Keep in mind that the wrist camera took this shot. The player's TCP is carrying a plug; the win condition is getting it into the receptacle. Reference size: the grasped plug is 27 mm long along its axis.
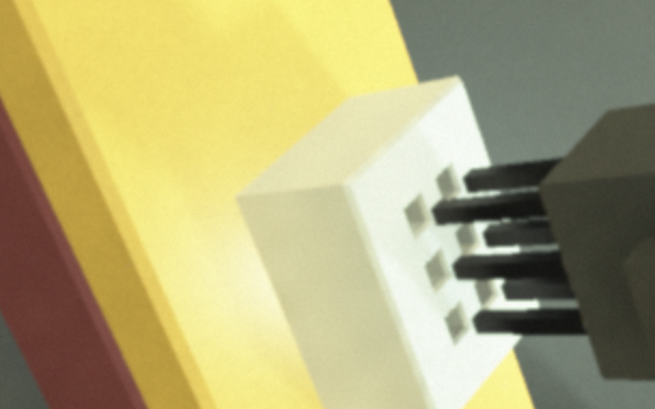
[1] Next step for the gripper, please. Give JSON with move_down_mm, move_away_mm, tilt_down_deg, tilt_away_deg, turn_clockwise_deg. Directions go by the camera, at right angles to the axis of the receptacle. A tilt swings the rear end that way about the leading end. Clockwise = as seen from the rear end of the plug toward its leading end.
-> {"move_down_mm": 0.1, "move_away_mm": -0.1, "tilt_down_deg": 0, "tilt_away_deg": 0, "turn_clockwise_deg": 0}
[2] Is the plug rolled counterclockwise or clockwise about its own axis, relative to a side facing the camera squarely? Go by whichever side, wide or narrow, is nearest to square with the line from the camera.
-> Counterclockwise
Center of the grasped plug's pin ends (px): (473, 251)
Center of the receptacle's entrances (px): (453, 254)
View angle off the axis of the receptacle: 59.9 degrees
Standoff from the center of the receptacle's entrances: 1.6 mm
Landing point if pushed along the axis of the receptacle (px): (453, 252)
